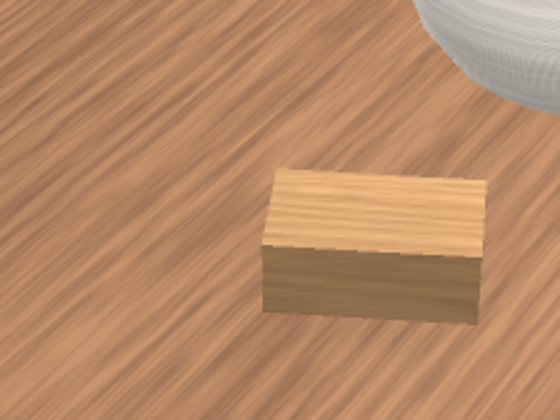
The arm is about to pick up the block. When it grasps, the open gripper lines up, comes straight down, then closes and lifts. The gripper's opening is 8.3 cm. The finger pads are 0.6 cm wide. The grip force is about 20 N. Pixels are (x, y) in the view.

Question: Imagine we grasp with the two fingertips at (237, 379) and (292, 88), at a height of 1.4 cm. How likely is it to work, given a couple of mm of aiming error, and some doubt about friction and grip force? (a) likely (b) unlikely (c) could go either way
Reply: c
